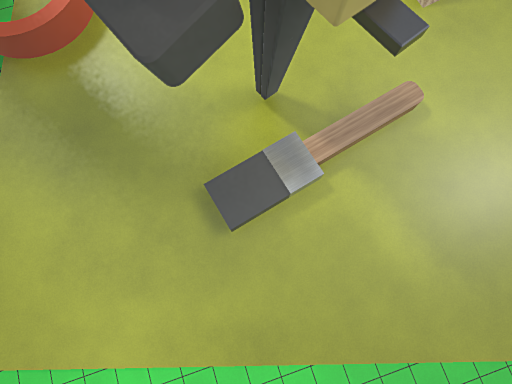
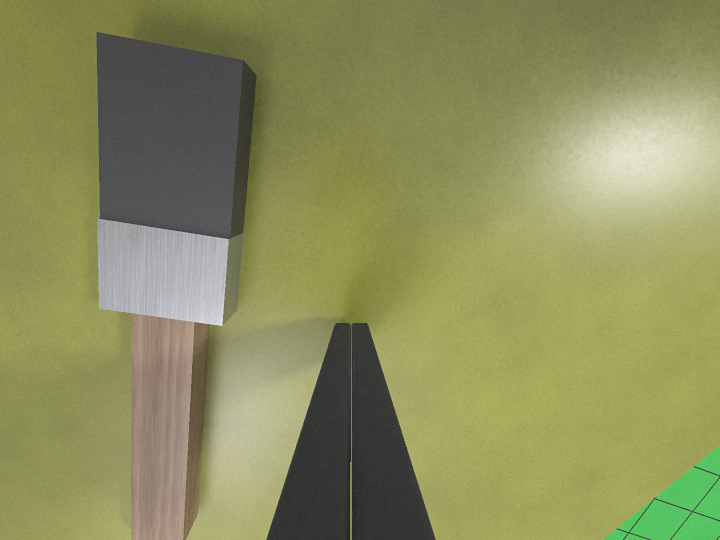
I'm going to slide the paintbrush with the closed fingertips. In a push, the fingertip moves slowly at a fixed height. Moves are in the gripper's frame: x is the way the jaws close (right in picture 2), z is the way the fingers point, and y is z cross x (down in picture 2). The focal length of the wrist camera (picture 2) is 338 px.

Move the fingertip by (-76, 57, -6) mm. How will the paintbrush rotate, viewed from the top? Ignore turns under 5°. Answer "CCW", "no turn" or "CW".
CW

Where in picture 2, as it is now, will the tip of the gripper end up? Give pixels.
(138, 485)

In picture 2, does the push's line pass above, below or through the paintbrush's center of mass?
Below it

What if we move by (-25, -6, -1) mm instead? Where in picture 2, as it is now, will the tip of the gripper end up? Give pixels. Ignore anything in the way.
(269, 324)
